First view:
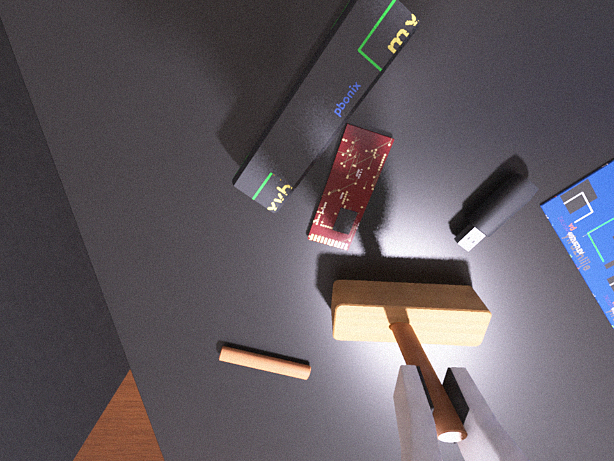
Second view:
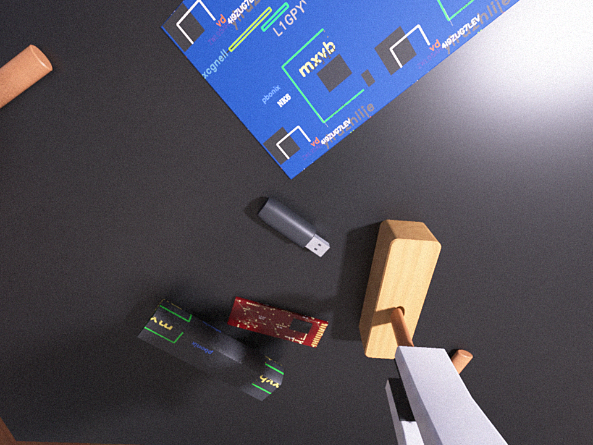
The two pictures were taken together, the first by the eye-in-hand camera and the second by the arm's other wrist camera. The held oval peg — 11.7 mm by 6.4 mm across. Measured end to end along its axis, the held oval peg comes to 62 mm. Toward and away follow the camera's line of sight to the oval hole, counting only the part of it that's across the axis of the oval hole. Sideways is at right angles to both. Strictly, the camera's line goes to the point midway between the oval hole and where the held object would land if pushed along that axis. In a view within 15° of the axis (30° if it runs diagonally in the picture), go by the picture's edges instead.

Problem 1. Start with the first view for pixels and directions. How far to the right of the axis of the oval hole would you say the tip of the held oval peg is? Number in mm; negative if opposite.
+0.8
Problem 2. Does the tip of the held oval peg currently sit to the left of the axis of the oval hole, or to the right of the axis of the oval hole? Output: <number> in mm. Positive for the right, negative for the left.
+0.8
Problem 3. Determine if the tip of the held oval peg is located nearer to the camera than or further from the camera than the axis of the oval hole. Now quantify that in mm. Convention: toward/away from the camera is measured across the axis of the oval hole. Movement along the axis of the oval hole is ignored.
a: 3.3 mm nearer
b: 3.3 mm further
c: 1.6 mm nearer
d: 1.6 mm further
c
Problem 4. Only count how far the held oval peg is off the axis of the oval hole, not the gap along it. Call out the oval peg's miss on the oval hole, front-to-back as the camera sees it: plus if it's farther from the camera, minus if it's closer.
-1.6 mm
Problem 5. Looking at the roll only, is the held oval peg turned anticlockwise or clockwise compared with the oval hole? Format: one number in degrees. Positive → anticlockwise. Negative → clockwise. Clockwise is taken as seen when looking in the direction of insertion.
+0.5
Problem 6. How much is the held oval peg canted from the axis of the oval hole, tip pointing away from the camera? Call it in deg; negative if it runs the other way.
+2.5
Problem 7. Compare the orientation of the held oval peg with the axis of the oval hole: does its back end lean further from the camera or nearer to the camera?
nearer
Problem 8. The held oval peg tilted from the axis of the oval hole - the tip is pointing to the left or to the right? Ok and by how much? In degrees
4.5° left
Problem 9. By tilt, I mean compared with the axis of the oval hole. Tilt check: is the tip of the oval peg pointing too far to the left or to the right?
left
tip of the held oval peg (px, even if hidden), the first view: (400, 326)
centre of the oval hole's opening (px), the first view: (399, 327)
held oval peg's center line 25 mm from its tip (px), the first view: (417, 361)
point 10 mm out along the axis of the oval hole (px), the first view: (404, 340)
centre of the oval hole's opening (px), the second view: (398, 314)
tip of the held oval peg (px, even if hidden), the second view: (396, 316)
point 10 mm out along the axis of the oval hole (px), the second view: (403, 327)
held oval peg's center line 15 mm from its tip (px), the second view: (401, 335)
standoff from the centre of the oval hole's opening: 1.5 mm
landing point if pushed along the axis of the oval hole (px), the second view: (395, 314)
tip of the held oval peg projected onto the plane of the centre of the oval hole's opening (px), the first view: (400, 324)
